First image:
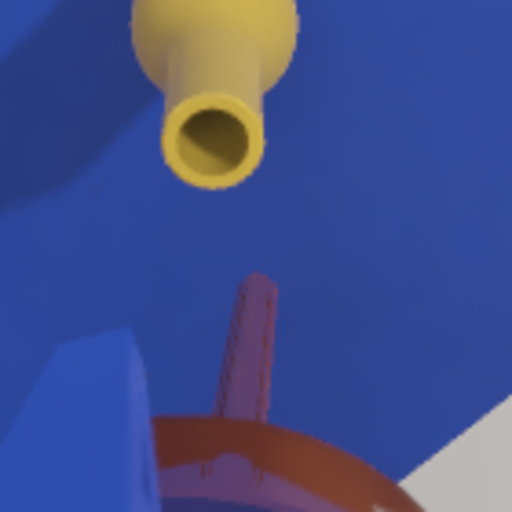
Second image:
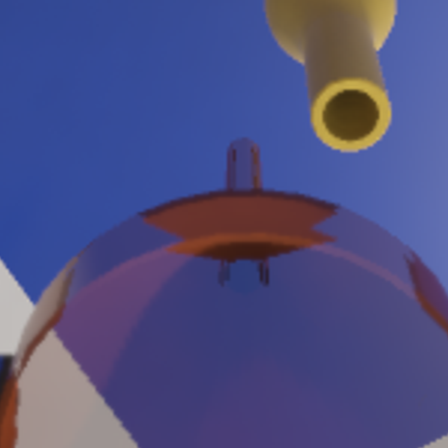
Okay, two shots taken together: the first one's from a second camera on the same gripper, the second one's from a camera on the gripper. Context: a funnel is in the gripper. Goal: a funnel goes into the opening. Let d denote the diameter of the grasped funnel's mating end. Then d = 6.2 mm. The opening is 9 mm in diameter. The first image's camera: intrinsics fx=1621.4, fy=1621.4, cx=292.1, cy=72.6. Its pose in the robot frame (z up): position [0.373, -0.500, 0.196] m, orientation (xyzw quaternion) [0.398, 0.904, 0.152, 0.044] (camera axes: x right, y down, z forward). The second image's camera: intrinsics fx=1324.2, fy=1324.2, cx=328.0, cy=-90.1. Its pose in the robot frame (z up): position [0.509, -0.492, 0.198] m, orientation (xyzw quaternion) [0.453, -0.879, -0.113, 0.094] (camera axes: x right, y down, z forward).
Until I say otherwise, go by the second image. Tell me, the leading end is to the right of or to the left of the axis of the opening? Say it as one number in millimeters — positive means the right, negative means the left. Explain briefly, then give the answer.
Leading end at [243, 153], opening at [350, 115]
Gap along the axis ≈ 8.6 mm
Pushed straight in, it lands at [243, 128]
Its miss has a component of 108.1 px to the left
Scale that way ≈ 6.31 px/mm
Offset = 108.1 / 6.31 = 17.1 mm
=> -17.1
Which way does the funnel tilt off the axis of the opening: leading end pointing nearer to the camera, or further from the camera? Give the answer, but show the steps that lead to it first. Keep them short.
Leading end at [243, 153]
50 mm back along its center line: [244, 317]
If it were straight, that would be at [244, 350]
The difference has a component of 32.5 px nearer to the camera
At about 7.51 px/mm, that's 32.5 / 7.51 = 4.3 mm
Its tail end leans asin(4.3 / 50) = 5° that way, so its leading end points further from the camera
=> further
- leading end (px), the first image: [257, 291]
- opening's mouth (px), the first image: [212, 142]
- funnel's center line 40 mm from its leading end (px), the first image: [231, 473]
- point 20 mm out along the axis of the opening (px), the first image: [212, 205]
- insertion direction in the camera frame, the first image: [-0.04, -0.31, 0.95]
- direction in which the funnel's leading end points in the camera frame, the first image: [0.04, -0.33, 0.94]
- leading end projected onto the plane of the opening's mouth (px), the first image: [255, 261]
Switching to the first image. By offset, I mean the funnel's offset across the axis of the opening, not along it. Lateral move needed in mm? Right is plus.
-5.1 mm
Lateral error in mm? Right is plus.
5.1 mm
